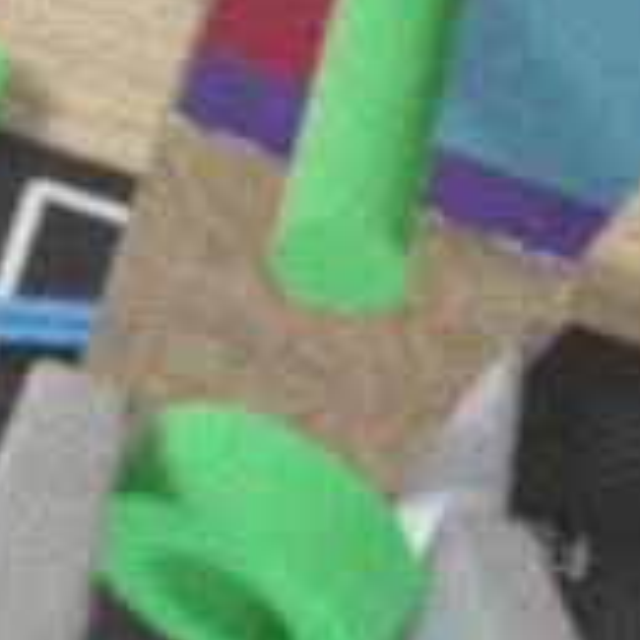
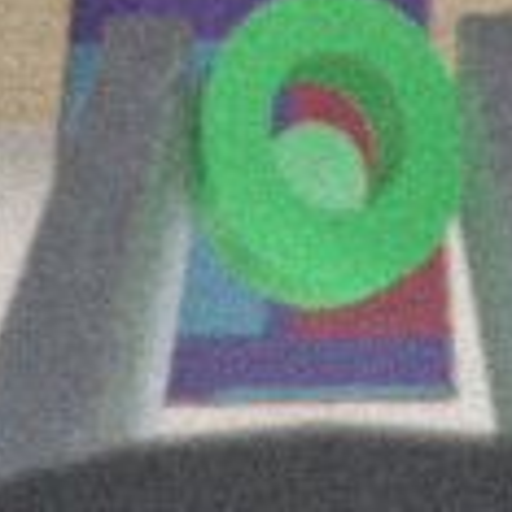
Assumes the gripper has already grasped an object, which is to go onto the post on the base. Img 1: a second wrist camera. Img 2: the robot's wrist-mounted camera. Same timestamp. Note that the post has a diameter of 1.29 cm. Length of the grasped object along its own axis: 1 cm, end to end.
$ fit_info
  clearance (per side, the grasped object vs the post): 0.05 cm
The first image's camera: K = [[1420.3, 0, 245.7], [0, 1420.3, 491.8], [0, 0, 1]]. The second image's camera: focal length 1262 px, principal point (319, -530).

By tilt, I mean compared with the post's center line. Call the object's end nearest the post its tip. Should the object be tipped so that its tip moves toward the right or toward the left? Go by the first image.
Its tip should move toward the left.
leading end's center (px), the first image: (280, 512)
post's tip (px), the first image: (338, 265)
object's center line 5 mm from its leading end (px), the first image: (250, 558)
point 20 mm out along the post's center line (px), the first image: (296, 441)
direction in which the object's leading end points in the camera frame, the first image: [0.50, -0.75, 0.43]
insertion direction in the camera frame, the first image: [0.21, -0.84, 0.50]
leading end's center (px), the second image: (310, 152)
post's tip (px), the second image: (311, 182)
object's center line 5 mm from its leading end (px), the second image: (323, 140)
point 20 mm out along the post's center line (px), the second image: (310, 160)
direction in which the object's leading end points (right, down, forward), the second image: [-0.28, 0.64, 0.71]
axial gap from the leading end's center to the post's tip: 27.3 mm
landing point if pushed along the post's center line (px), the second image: (312, 184)
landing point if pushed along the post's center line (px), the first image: (338, 264)
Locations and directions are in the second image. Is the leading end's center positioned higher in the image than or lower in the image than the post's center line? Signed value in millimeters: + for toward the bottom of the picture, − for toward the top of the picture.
0.2
